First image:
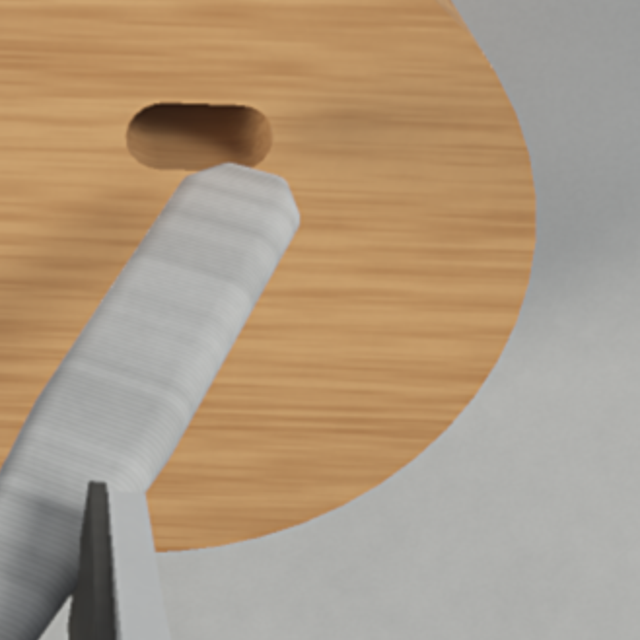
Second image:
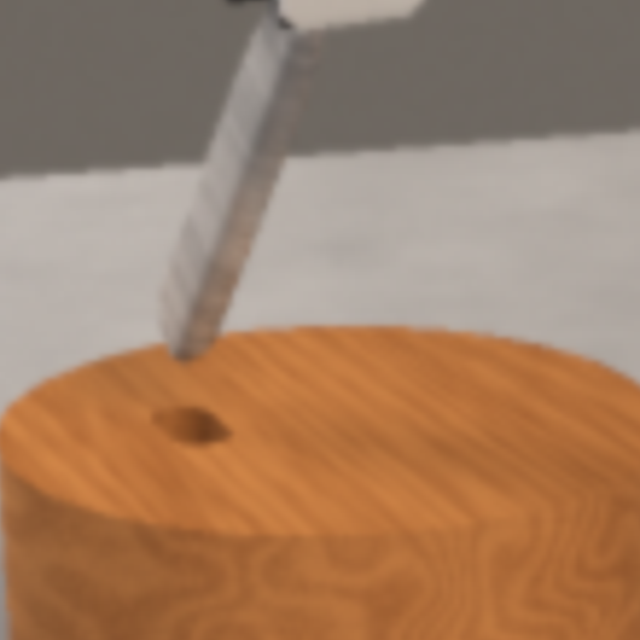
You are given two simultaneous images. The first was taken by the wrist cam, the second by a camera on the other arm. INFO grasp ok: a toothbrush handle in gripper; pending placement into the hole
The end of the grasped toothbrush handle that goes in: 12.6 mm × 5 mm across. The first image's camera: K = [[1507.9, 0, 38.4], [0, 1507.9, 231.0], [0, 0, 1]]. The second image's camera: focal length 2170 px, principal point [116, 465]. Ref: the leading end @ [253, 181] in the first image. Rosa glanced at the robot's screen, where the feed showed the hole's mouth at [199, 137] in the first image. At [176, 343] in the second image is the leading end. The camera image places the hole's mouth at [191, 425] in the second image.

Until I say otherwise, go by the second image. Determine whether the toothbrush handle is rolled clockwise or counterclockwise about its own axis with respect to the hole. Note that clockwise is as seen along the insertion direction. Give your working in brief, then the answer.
Across its leading end, its midline runs from [165, 342] to [187, 343]
Matched to the hole, that would run from [165, 342] to [187, 344]
So it's rolled about 2° counterclockwise
Answer: counterclockwise

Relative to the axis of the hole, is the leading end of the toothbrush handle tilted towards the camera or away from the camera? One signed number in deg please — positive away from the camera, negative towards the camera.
22

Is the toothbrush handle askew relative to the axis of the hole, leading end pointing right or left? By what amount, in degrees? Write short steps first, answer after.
Leading end at [176, 343]
30 mm back along its center line: [249, 147]
If it were straight, that would be at [166, 104]
The difference has a component of 80.3 px right
At about 8.45 px/mm, that's 80.3 / 8.45 = 9.5 mm
Its tail end leans asin(9.5 / 30) = 18° that way, so its leading end points left
Answer: left, 18°

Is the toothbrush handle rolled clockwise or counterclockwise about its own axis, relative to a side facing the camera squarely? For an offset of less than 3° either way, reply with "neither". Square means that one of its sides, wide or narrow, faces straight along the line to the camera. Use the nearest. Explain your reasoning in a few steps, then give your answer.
Across its leading end, its midline runs from [165, 342] to [187, 343]
Square to the camera, that would run from [165, 339] to [187, 347]
So it's rolled about 29° counterclockwise
Answer: counterclockwise

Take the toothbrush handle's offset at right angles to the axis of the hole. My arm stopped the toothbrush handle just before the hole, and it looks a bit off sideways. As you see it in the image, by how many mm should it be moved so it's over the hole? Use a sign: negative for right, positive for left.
-1.4 mm

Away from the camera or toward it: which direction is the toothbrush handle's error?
Away from the camera.

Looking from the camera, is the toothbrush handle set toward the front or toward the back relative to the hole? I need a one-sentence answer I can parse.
It is set toward the back.

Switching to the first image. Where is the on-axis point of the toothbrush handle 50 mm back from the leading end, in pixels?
[25, 553]

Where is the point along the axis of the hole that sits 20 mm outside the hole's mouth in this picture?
[217, 234]

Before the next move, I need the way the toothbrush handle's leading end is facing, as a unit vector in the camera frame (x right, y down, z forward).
[0.45, -0.60, 0.66]

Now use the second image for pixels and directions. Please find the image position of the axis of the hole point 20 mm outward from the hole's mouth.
[185, 269]

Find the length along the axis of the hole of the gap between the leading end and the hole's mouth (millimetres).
9.5 mm

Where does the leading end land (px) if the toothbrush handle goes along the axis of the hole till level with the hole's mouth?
[179, 415]

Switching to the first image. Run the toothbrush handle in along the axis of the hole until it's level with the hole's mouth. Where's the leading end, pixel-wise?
[242, 137]

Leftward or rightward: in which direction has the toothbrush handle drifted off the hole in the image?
Rightward

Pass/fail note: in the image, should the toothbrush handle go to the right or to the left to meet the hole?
To the left

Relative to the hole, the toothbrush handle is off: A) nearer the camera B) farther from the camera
B

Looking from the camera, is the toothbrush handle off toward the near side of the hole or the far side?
Far side
